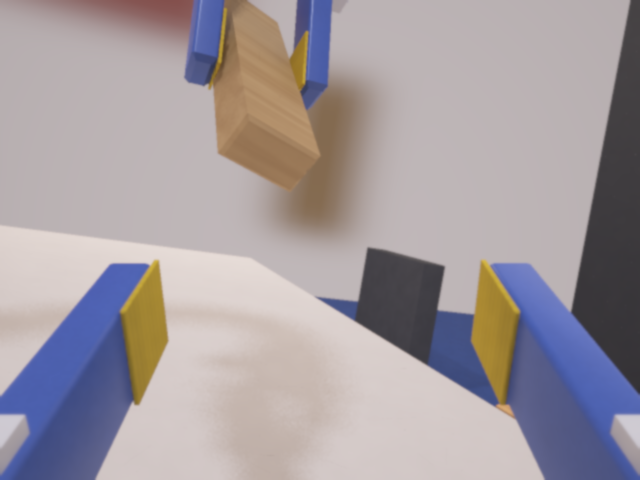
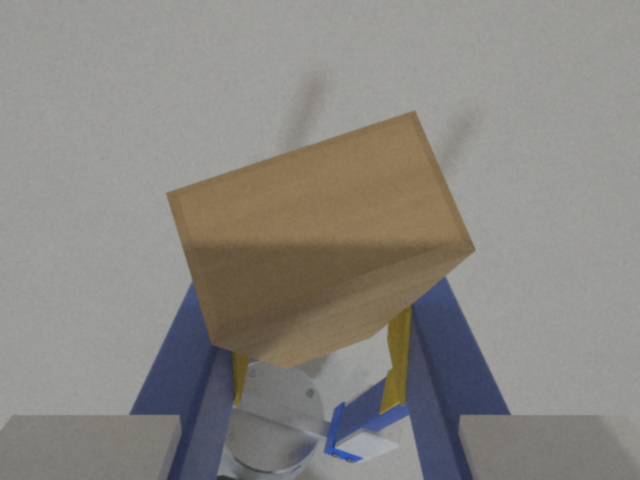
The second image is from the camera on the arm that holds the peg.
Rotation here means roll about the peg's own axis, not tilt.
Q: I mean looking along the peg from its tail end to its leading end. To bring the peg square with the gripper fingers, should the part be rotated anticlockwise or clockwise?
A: clockwise
